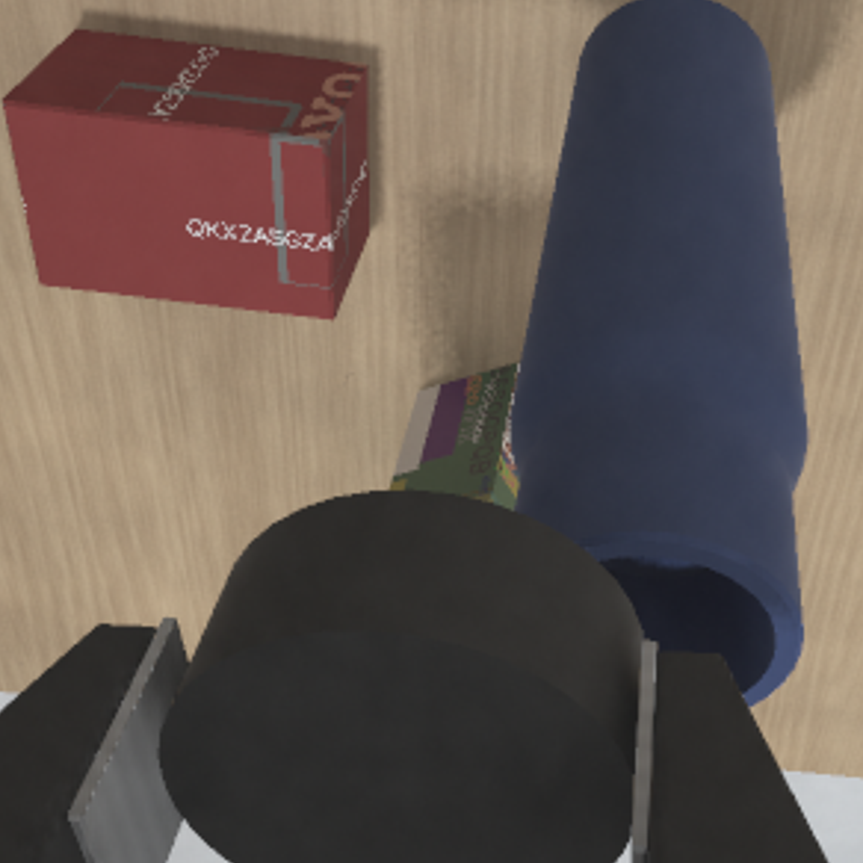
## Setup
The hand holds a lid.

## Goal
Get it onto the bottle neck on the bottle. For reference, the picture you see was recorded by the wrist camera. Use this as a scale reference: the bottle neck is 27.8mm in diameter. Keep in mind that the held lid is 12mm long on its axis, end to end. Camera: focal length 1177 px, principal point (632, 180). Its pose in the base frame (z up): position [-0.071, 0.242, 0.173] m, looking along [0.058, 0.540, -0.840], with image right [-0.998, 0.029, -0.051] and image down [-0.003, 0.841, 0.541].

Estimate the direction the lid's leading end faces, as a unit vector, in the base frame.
[0.00, 0.05, -1.00]
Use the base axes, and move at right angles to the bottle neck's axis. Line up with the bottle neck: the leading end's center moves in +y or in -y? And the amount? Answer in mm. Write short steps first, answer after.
Move right ≈ 17.8 mm, along [-0.99, 0.15, 0.00]
Move away from the camera ≈ 9.7 mm, along [0.15, 0.99, 0.00]
y: 17.8 × 0.15 + 9.7 × 0.99 = 12.3 mm
Answer: +y, 12.3 mm
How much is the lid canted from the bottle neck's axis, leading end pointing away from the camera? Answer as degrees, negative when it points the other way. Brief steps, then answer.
Leading end at (433, 643)
10 mm back along its center line: (405, 761)
If it were straight, that would be at (406, 765)
The difference has a component of 4.0 px towards the camera
At about 7.95 px/mm, that's 4.0 / 7.95 = 0.5 mm
Its back end leans asin(0.5 / 10) = 3° that way, so its leading end points away from the camera
Answer: 3
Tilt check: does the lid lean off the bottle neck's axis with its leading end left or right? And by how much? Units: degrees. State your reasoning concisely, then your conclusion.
Leading end at (433, 643)
10 mm back along its center line: (405, 761)
If it were straight, that would be at (406, 765)
The difference has a component of 1.4 px left
At about 14.15 px/mm, that's 1.4 / 14.15 = 0.1 mm
Its back end leans asin(0.1 / 10) = 1° that way, so its leading end points right
Answer: Right, 1°
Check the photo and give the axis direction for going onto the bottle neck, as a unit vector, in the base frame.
[0.00, 0.00, -1.00]
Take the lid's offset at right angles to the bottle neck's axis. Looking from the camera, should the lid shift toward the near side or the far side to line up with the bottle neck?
Far side
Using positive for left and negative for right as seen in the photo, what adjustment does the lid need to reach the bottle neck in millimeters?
-17.8 mm
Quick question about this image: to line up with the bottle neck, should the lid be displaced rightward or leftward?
It should be displaced rightward.
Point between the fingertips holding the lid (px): (417, 694)
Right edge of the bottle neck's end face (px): (795, 658)
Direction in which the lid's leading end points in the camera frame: [0.05, -0.50, 0.87]
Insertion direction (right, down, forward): [0.05, -0.54, 0.84]
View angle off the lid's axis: 53°
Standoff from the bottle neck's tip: 9.5 mm
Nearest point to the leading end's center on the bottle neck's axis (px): (644, 740)
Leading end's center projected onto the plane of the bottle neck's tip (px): (455, 545)
